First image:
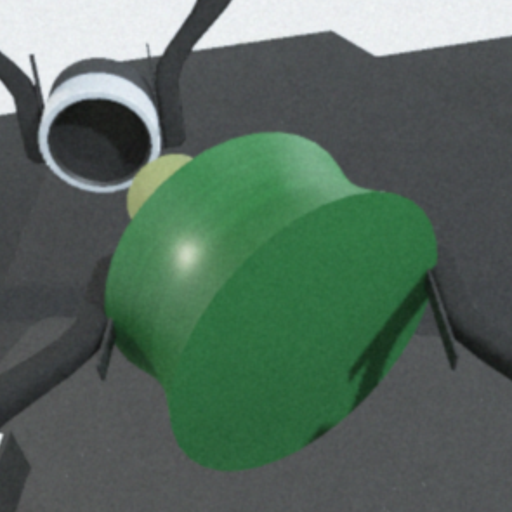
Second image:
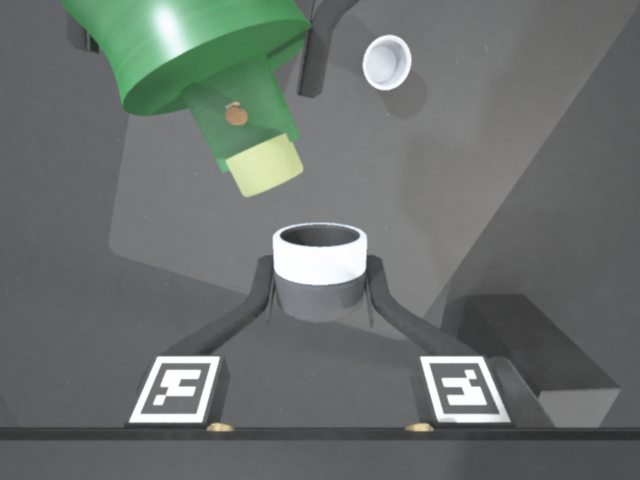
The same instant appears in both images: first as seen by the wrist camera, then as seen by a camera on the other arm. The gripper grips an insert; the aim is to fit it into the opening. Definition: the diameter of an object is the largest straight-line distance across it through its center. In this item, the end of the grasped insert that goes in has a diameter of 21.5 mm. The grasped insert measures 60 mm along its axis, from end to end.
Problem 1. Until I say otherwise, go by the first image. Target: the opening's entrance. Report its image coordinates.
(101, 144)
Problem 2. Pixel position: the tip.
(167, 193)
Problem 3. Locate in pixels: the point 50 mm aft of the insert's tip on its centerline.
(286, 308)
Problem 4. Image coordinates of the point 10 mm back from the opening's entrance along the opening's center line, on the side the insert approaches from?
(99, 164)
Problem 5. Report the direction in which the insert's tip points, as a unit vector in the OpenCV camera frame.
[-0.58, -0.47, 0.67]
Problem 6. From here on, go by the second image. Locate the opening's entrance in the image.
(320, 234)
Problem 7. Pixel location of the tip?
(274, 183)
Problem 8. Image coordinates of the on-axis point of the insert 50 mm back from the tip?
(196, 18)
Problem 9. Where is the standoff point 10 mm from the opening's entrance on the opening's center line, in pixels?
(320, 203)
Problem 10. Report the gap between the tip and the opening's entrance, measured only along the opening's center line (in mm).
15.1 mm
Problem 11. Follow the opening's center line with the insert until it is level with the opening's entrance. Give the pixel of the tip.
(276, 228)
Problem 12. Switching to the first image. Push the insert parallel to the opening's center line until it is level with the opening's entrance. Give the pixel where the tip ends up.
(163, 162)
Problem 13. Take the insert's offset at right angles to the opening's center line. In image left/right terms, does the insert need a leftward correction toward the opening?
Yes
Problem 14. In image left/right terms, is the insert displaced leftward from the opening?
No
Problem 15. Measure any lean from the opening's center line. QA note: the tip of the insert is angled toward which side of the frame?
Left
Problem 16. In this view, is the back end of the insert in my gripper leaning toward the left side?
No
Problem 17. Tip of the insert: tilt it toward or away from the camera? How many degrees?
Toward, 5°
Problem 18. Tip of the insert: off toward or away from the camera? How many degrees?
Away, 5°
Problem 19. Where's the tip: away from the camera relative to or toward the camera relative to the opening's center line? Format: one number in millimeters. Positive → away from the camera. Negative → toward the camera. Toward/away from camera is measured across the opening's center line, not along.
5.0
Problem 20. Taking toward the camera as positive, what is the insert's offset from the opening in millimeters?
-5.0 mm
